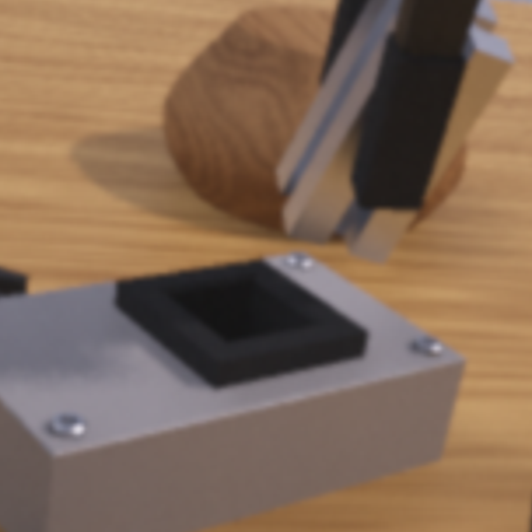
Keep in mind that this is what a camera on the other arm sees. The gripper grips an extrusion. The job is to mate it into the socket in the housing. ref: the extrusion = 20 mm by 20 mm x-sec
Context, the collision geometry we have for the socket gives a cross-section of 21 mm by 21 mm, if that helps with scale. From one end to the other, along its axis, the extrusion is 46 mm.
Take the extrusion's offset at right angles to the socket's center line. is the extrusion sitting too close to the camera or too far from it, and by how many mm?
too far from the camera, 14.5 mm
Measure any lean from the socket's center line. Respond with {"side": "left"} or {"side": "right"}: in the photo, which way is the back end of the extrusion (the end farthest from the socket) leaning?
{"side": "right"}
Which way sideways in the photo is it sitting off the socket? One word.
right
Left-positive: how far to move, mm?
13.2 mm
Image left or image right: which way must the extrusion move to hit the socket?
Image left
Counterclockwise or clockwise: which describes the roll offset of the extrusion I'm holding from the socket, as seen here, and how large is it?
Clockwise, 26.4°.
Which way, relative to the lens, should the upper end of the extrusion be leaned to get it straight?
Away from the lens
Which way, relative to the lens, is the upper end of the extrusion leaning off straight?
Toward the lens
